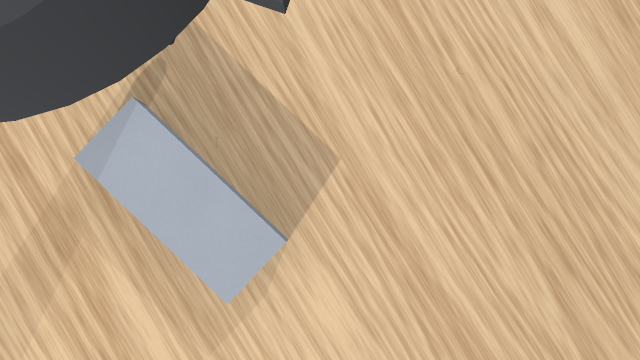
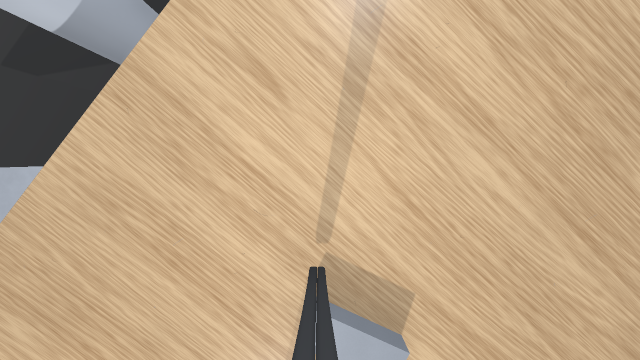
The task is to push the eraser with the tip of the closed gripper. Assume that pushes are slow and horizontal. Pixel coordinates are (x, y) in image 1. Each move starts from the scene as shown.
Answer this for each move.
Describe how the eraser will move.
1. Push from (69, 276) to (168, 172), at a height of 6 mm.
It slides, and turns clockwise by about 30° (seen from above).
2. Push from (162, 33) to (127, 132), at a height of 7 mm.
It slides, and turns counterclockwise by about 15° (seen from above).
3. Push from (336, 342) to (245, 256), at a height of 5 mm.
It slides along with almost no turn.
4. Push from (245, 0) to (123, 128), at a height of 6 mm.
It slides, and turns counterclockwise by about 15° (seen from above).
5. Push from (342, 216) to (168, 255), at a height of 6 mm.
It slides, and turns clockwise by about 50° (seen from above).
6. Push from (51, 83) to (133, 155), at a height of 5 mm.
It slides along with almost no turn.
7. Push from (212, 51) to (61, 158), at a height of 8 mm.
It slides, and turns counterclockwise by about 35° (seen from above).
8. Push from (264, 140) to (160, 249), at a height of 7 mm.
It slides, and turns clockwise by about 40° (seen from above).
